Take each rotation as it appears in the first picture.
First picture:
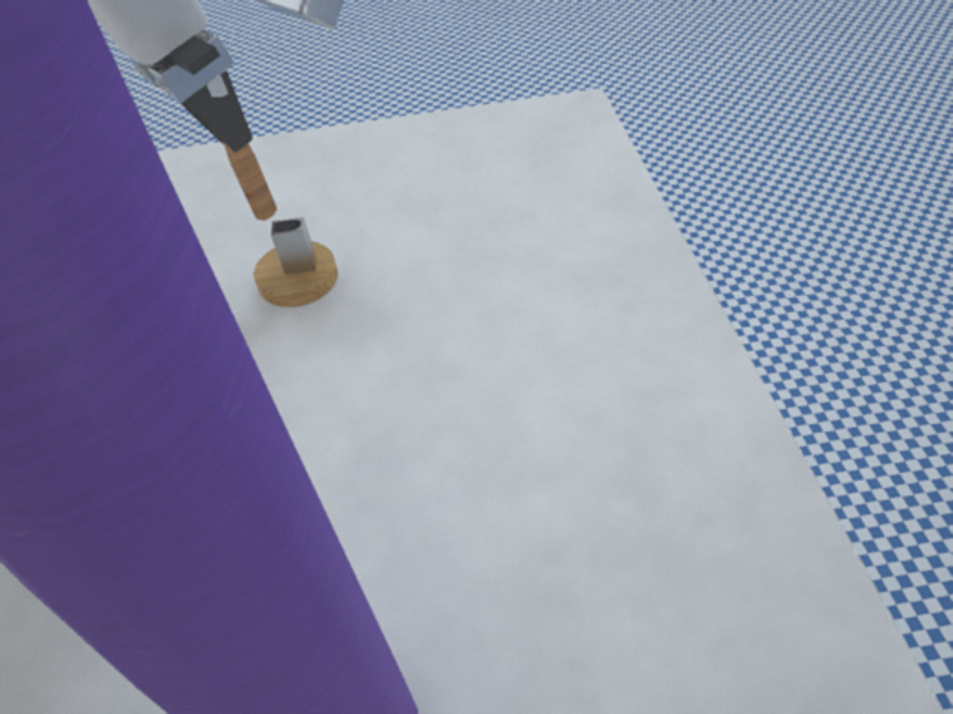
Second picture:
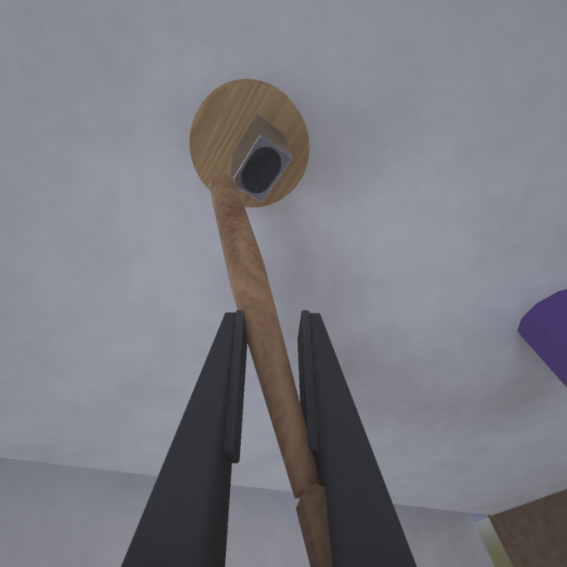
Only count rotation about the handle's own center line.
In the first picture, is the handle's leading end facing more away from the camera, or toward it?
away
